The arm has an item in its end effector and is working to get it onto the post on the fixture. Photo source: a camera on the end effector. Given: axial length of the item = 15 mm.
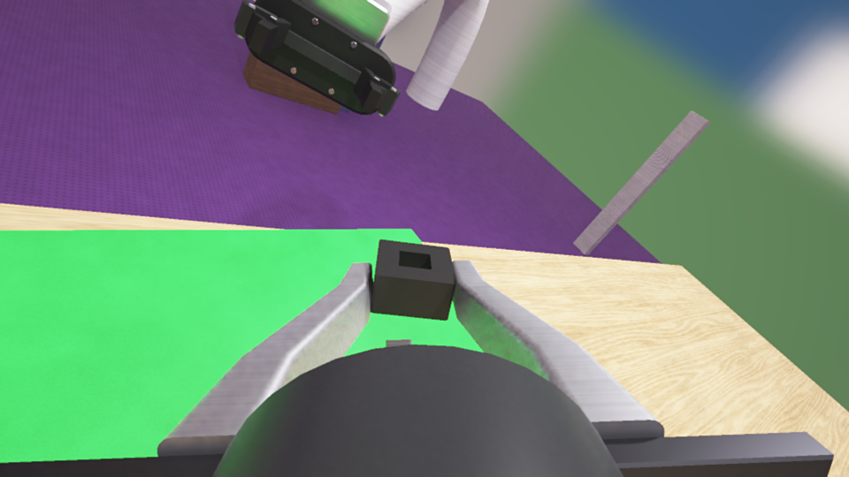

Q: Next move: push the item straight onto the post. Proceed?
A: No. Tilt the item's tail end 10 degrees to the left and 7 degrees toward the viewer, pivoting on its leading end. Shift the item 5 mm to the left and 3 mm toward the viewer. Then guide it straight on.

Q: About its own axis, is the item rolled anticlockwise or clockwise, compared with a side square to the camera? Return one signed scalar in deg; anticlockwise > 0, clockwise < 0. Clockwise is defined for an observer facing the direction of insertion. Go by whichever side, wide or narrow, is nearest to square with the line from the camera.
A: 5
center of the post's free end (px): (398, 347)
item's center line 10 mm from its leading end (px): (413, 272)
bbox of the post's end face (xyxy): [386, 339, 409, 356]
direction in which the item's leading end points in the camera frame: [-0.15, 0.90, 0.42]
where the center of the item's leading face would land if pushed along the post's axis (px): (411, 341)
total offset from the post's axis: 6 mm
